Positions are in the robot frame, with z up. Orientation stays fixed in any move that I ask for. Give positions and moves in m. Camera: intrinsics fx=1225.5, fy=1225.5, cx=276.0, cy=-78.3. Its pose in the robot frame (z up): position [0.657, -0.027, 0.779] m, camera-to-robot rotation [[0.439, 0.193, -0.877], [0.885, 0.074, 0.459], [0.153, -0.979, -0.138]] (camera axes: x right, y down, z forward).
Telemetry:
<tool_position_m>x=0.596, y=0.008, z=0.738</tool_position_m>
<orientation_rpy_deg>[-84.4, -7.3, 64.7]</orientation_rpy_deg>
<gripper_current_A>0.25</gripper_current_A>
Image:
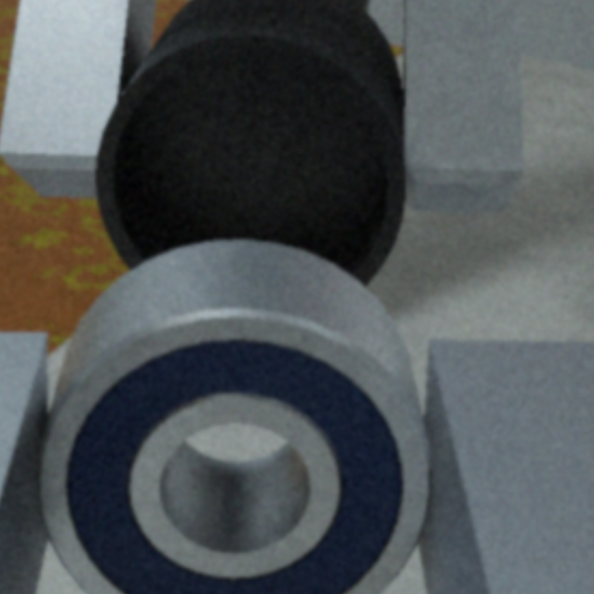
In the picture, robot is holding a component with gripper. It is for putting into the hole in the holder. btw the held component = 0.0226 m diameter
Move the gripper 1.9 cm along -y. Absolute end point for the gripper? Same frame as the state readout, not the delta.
x=0.596, y=-0.011, z=0.738
